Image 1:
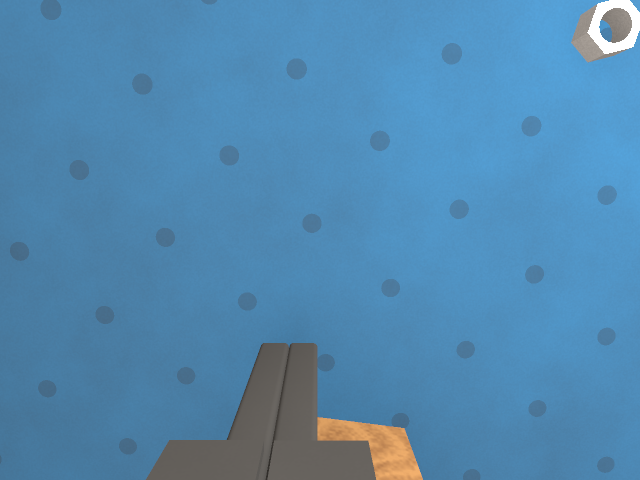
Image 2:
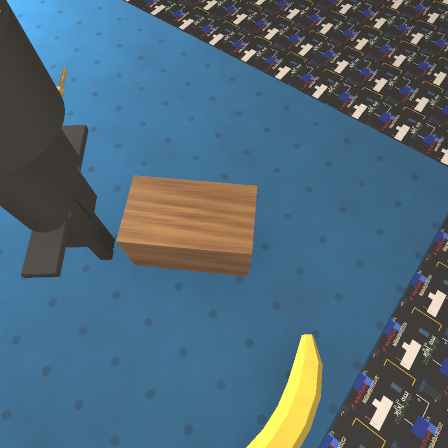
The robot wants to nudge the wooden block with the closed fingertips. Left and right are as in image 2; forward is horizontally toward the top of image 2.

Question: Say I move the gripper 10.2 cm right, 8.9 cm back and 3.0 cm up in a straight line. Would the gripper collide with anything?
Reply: Yes.
